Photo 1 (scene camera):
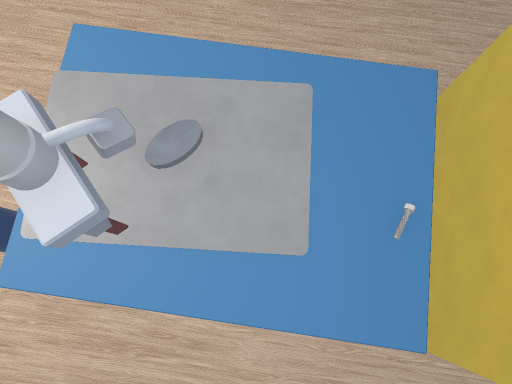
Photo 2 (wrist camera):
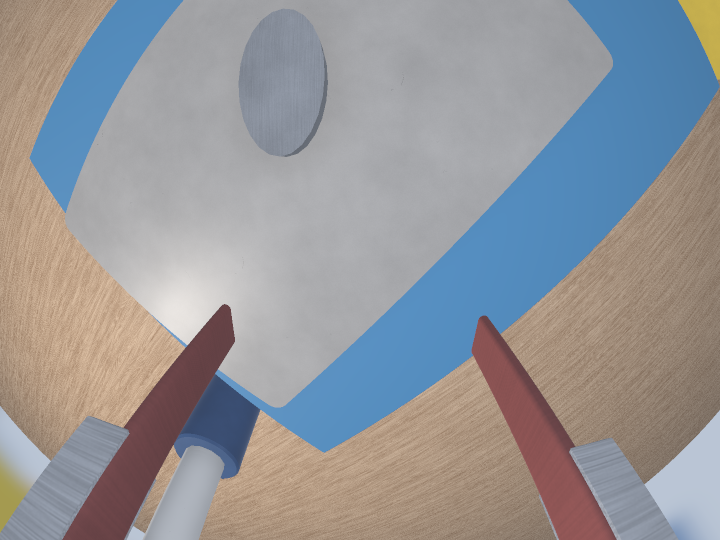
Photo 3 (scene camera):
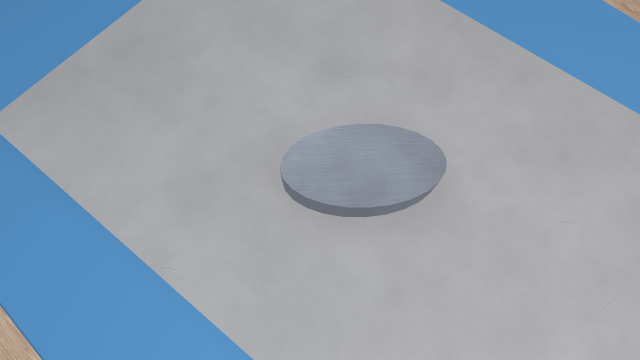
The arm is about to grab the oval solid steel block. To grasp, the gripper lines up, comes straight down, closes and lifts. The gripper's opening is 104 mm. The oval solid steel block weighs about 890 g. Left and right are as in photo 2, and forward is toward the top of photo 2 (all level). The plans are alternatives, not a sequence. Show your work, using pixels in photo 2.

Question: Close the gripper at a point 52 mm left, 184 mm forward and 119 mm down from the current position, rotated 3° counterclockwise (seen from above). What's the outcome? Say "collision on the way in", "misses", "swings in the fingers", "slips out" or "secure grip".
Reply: Open fingertips: (222, 27) and (357, 12)
Their height above the table: 7 mm
Way in: clear.
The fingers overlap it by 14 mm from their tips.
They meet a corner or a slope.
That's too steep for friction to hold.
Answer: slips out

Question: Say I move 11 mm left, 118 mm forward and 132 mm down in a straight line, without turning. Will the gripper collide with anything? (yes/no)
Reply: Path of the gripper's tip: (353, 331) to (343, 96)
Height above the table: 126 mm to -7 mm
After 141 mm, a finger hits the oval solid steel block at (267, 113).
Answer: yes

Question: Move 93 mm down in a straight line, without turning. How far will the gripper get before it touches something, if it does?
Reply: Path of the gripper's tip: (353, 331) to (356, 262)
Height above the table: 126 mm to 33 mm
Nothing is in the way.
Answer: All the way

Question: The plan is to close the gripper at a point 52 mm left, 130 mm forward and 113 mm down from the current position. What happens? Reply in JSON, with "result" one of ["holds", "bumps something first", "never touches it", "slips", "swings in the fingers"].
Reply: Open fingertips: (217, 85) and (357, 79)
Their height above the table: 12 mm
Way in: clear.
The fingers overlap it by 9 mm from their tips.
Width at the pads: 60 mm
Once gripped, the pads press on it head-on.
Weight: about 890 g
Center of mass: (283, 81), 1 mm horizontally from the middle of where it's gripped
The pads can hold that.
Answer: {"result": "holds"}

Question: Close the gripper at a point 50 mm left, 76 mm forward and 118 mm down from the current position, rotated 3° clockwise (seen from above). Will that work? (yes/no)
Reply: Open fingertips: (222, 150) and (359, 157)
Their height above the table: 8 mm
Way in: clear.
The fingers overlap it by 14 mm from their tips.
They meet a corner or a slope.
That's too steep for friction to hold.
Answer: no

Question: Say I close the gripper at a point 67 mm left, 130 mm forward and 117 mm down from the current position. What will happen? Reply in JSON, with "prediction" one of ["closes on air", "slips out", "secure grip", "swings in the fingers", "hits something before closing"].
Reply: Open fingertips: (201, 88) and (335, 79)
Their height above the table: 9 mm
Way in: clear.
The fingers overlap it by 12 mm from their tips.
Width at the pads: 61 mm
Once gripped, the pads press on it head-on.
Weight: about 890 g
Center of mass: (283, 81), 1 mm horizontally from the middle of where it's gripped
The pads can hold that.
Answer: {"prediction": "secure grip"}

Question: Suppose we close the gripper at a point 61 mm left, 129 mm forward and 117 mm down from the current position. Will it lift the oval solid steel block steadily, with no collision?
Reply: Open fingertips: (208, 88) and (344, 81)
Their height above the table: 9 mm
Way in: clear.
The fingers overlap it by 13 mm from their tips.
Width at the pads: 60 mm
Once gripped, the pads press on it head-on.
Weight: about 890 g
Center of mass: (283, 81), 0 mm horizontally from the middle of where it's gripped
The pads can hold that.
Answer: Yes

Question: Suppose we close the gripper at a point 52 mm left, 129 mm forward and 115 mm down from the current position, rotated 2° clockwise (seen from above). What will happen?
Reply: Open fingertips: (218, 84) and (357, 82)
Their height above the table: 11 mm
Way in: clear.
The fingers overlap it by 11 mm from their tips.
Width at the pads: 60 mm
Once gripped, the pads press on it head-on.
Weight: about 890 g
Center of mass: (283, 81), 0 mm horizontally from the middle of where it's gripped
The pads can hold that.
Answer: It's held firmly, and lifts cleanly.
